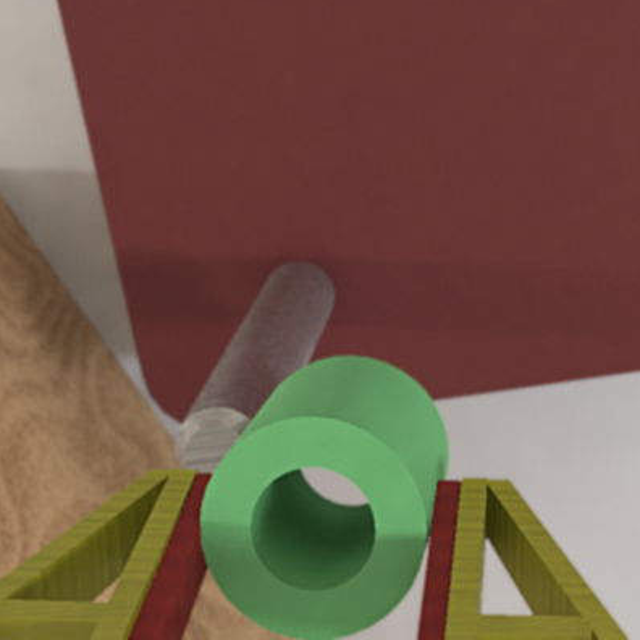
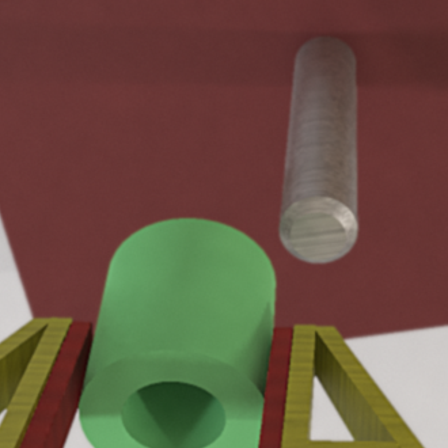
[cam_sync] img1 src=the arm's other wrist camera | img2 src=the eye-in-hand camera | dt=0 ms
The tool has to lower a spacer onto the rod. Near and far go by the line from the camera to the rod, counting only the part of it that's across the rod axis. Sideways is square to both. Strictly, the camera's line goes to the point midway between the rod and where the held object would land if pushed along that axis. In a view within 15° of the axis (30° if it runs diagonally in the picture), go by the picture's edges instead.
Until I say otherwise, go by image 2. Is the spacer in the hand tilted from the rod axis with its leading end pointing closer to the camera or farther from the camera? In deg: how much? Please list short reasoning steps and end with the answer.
If it were straight, the spacer would be seen about 37° from end-on
It's seen about 44° from end-on
Its back end leans 44 - 37 = 7° farther from the camera, so its leading end points closer to the camera
Answer: Closer, 7°
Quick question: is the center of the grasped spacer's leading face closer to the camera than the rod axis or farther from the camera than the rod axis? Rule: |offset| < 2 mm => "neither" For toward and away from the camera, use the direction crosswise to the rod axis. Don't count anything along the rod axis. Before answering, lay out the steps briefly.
Image 2: leading end at [192, 280], rod at [318, 236]
Image 1: leading end at [351, 451], rod at [216, 455]
Let g be the gap along the axis, d the offset away from image 2's camera, and s the offset to the right in image 2
s ≈ -11.9 mm
In image 2 it looks 4.7 mm out along the axis: 0.56 g + 0.83 d + 0.07 s = 4.7
In image 1 it looks -4.9 mm out along the axis: 0.49 g - 0.82 d + 0.29 s = -4.9
Solving: g = 3.9 mm, d = 4.1 mm
Answer: Farther
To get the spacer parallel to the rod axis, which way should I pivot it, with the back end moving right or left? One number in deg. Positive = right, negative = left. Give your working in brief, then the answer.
Leading end at [192, 280]
10 mm back along its center line: [181, 358]
If it were straight, that would be at [179, 347]
The difference has a component of 3.9 px right
At about 11.0 px/mm, that's 3.9 / 11.0 = 0.4 mm
Its back end leans asin(0.4 / 10) = 2° that way, so its leading end points left
Answer: -2
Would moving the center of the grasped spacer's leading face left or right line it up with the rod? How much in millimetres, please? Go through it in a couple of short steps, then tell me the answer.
Leading end at [192, 280], rod at [318, 236]
Gap along the axis ≈ 3.9 mm
Pushed straight on, it lands at [197, 257]
Its miss has a component of 117.5 px left
Scale that way ≈ 9.88 px/mm
Offset = 117.5 / 9.88 = 11.9 mm
Answer: Right, 11.9 mm
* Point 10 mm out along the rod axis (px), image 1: [187, 513]
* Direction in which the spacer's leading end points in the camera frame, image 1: [0.05, -0.06, 1.00]
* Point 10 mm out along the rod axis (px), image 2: [315, 297]
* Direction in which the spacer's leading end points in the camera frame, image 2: [-0.01, -0.49, 0.87]
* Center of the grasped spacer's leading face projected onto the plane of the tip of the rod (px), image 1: [358, 431]
